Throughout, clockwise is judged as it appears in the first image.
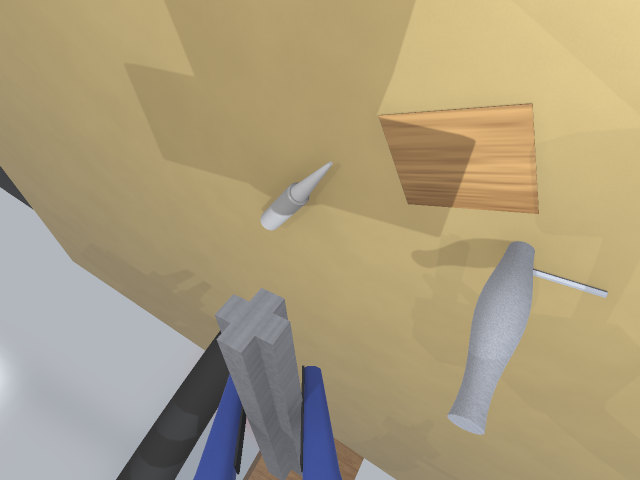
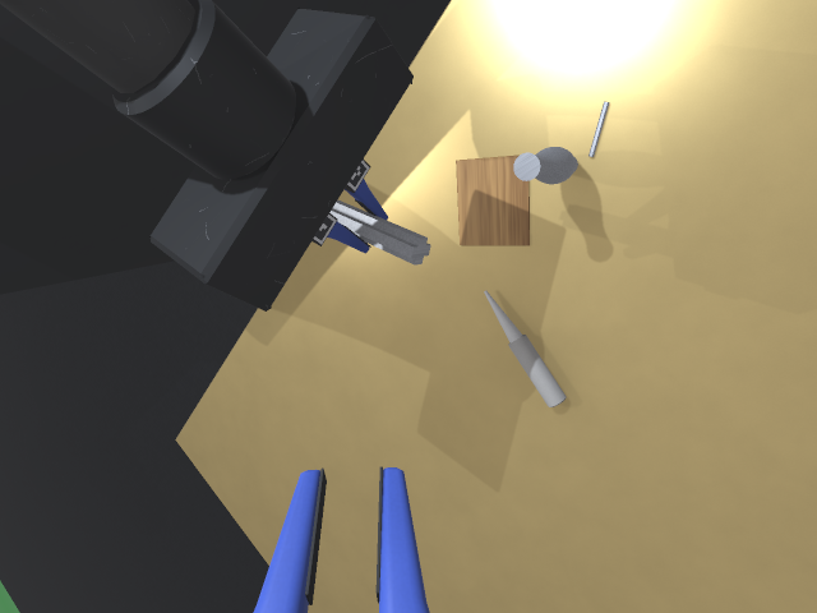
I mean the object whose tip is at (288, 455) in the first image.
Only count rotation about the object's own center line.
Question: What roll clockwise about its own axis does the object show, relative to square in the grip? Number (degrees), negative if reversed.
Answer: 31
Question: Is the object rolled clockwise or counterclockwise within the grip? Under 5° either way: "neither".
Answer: clockwise
